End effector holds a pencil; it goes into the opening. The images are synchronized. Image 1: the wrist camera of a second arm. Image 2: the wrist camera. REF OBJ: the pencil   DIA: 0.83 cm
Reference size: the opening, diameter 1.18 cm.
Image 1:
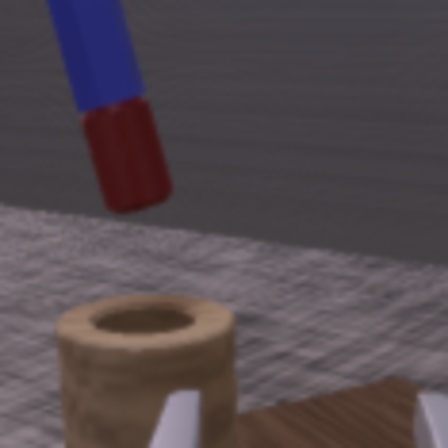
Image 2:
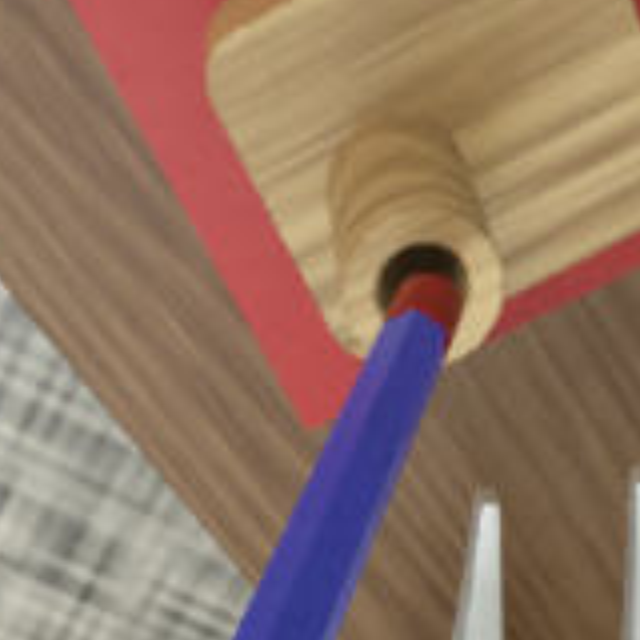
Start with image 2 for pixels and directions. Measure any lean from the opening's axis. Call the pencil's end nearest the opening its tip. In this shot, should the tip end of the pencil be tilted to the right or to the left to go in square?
It should be tilted to the left.

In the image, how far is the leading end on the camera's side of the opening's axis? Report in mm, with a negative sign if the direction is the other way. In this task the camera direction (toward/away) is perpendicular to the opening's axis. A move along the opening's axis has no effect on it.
3.1

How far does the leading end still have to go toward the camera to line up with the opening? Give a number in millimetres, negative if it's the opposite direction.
-3.1
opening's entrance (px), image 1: [145, 317]
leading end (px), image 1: [142, 206]
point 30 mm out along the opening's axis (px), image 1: [136, 56]
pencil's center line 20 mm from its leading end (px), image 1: [94, 40]
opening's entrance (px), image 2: [423, 291]
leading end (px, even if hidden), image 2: [430, 304]
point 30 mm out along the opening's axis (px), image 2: [447, 386]
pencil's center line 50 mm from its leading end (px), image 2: [350, 487]
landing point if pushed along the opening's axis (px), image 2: [420, 267]
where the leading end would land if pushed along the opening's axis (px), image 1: [146, 310]
